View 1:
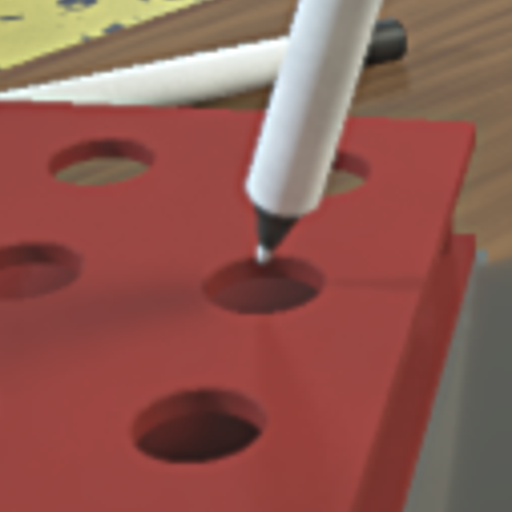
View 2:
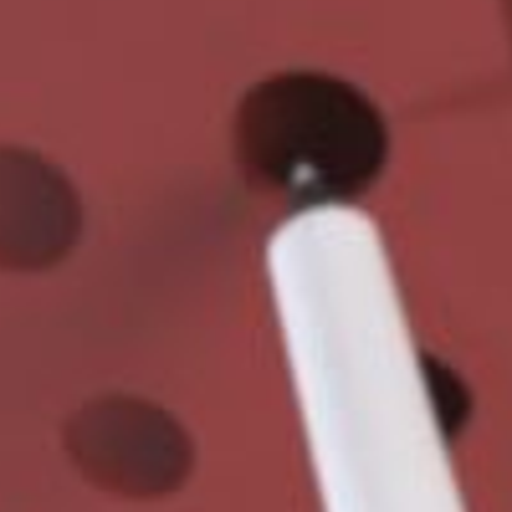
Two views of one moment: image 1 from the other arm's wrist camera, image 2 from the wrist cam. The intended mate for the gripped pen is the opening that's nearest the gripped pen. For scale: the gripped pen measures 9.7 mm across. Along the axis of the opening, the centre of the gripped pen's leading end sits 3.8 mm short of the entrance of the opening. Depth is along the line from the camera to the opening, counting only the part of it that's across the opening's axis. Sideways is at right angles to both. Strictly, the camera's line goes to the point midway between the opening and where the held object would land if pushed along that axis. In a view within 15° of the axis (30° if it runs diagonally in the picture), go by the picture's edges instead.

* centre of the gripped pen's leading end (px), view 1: (263, 260)
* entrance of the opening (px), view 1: (264, 282)
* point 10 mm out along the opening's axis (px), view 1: (262, 216)
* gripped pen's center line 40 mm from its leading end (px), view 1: (331, 31)
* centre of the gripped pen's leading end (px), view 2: (303, 169)
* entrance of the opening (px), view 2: (308, 144)
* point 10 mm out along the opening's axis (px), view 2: (287, 195)
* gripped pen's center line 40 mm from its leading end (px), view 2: (381, 463)
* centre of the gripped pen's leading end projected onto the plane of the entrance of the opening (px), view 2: (311, 151)
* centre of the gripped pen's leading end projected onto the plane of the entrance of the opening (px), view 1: (263, 285)
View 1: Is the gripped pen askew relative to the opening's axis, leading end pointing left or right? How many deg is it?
left, 14 deg
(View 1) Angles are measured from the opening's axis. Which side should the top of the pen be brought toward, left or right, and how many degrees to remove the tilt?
Left, 14°
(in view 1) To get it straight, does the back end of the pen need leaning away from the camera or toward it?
Away from the camera
